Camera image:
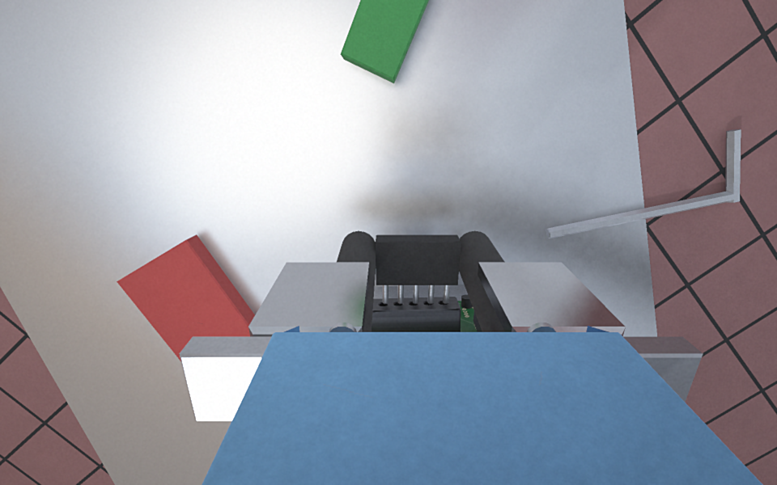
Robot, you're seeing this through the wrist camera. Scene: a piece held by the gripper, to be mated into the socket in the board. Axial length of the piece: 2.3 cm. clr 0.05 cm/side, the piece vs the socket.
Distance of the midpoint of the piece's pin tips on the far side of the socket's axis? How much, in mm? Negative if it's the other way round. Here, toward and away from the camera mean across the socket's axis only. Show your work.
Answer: Leading end at (415,302), socket at (413,303)
Gap along the axis ≈ 0.6 mm
Pushed straight in, it lands at (415,303)
Its miss has a component of 0.4 px toward the camera
Scale that way ≈ 1.25 px/mm
Offset = 0.4 / 1.25 = 0.3 mm
So: -0.3

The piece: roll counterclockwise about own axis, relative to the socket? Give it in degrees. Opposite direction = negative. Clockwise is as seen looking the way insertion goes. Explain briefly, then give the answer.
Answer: Across its leading end, its midline runs from (382,302) to (448,302)
Matched to the socket, that would run from (382,301) to (448,302)
So it's rolled about 1° counterclockwise
So: 1

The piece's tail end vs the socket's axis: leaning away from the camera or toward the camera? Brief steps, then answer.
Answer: Leading end at (415,302)
20 mm back along its center line: (417,247)
If it were straight, that would be at (414,245)
The difference has a component of 1.9 px toward the camera
At about 0.87 px/mm, that's 1.9 / 0.87 = 2.2 mm
Its tail end leans asin(2.2 / 20) = 6° that way, so its leading end points away from the camera
So: toward

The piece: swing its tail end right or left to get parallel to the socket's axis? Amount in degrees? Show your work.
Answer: Leading end at (415,302)
20 mm back along its center line: (417,247)
If it were straight, that would be at (414,245)
The difference has a component of 2.6 px right
At about 3.12 px/mm, that's 2.6 / 3.12 = 0.8 mm
Its tail end leans asin(0.8 / 20) = 2° that way, so its leading end points left
So: 2° left
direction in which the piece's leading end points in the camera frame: [0.00, 0.93, 0.37]
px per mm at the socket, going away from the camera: 1.2
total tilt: 7°
